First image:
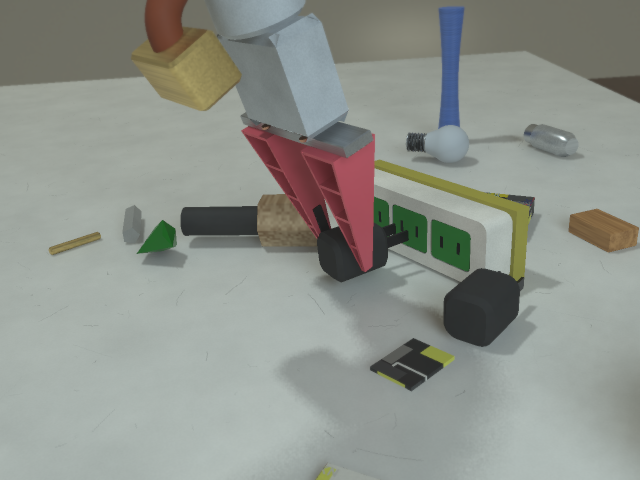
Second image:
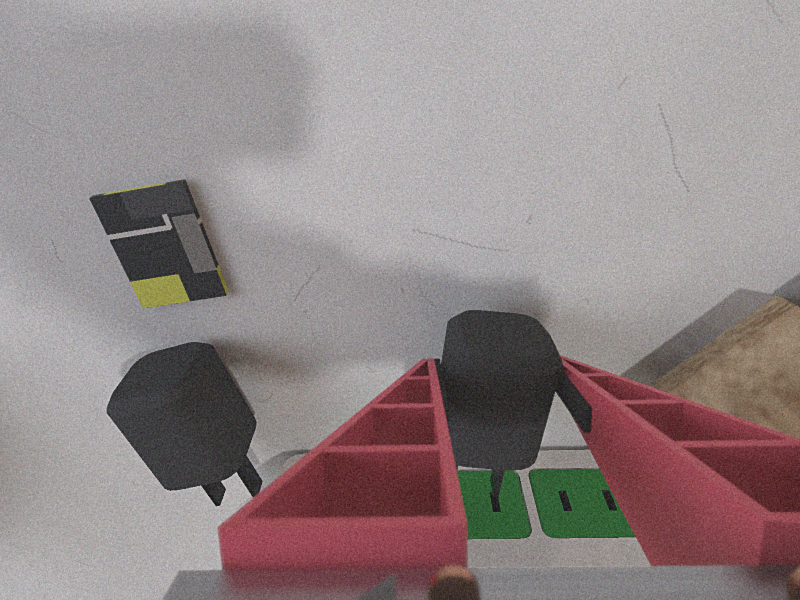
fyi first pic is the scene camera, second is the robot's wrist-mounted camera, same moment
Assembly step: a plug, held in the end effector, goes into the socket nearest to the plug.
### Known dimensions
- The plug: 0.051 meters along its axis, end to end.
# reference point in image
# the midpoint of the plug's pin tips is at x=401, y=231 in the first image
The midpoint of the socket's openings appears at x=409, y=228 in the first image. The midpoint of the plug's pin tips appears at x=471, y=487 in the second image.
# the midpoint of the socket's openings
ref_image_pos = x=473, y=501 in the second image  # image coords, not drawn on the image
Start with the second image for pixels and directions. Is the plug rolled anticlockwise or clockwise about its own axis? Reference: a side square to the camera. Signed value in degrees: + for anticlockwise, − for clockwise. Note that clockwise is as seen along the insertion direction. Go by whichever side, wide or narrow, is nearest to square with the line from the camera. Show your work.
Across its tip, its midline runs from x=446, y=485 to x=496, y=489
Square to the camera, that would run from x=447, y=480 to x=496, y=494
So it's rolled about 15° anticlockwise
Final answer: 15
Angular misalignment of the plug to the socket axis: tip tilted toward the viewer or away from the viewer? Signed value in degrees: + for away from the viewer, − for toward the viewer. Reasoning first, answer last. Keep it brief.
If it were straight, the plug would be seen about 41° from end-on
It's seen about 46° from end-on
Its tail end leans 46 - 41 = 5° away from the viewer, so its tip points toward the viewer
Final answer: -5
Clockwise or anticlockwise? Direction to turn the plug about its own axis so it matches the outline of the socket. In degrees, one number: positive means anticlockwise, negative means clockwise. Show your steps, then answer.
Across its tip, its midline runs from x=446, y=485 to x=496, y=489
Matched to the socket, that would run from x=446, y=485 to x=496, y=489
So it's rolled about 0°
Final answer: 0
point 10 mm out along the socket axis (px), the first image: x=396, y=233
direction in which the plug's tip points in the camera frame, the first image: [0.87, -0.30, 0.40]
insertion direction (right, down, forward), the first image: [0.81, -0.28, 0.52]
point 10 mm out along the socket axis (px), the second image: x=474, y=477
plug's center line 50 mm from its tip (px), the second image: x=503, y=335
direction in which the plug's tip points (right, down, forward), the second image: [-0.10, 0.89, 0.45]
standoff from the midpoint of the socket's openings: 6.6 mm
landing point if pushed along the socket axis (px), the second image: x=470, y=503
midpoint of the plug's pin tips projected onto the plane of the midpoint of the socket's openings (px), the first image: x=410, y=228
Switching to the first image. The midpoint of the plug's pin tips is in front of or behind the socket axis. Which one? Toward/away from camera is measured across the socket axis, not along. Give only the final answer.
in front
